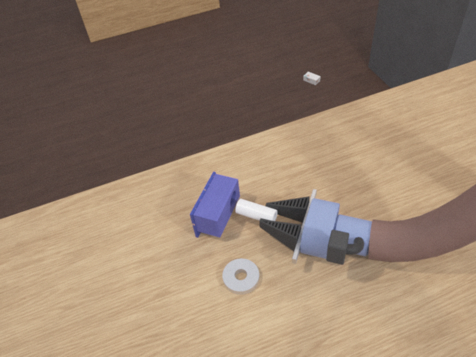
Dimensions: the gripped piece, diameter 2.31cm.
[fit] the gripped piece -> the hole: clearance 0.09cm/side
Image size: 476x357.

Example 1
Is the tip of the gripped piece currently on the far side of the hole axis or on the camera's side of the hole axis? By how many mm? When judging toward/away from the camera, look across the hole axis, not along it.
Unclear from this view: somewhere between 10.0 mm to the camera's side and 12.0 mm to the far side. A closer look or another angle would help.
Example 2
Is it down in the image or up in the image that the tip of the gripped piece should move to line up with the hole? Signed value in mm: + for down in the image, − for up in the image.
-8.7
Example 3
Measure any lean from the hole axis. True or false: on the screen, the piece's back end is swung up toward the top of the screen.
False
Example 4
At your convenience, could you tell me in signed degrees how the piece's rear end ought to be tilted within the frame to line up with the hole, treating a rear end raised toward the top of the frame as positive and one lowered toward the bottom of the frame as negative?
+3°
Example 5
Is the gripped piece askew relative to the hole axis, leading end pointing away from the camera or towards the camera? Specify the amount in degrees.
Away, 2°
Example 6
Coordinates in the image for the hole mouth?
(233, 198)
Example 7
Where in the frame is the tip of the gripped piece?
(238, 205)
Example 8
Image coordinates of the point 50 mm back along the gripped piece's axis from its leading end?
(268, 215)
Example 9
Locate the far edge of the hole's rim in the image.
(235, 199)
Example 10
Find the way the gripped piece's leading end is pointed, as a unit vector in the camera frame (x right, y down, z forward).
[-0.90, -0.27, 0.33]
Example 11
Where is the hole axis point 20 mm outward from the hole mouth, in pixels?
(245, 201)
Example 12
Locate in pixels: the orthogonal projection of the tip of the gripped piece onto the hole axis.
(241, 200)
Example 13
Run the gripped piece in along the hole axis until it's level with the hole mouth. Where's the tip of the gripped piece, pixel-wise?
(231, 204)
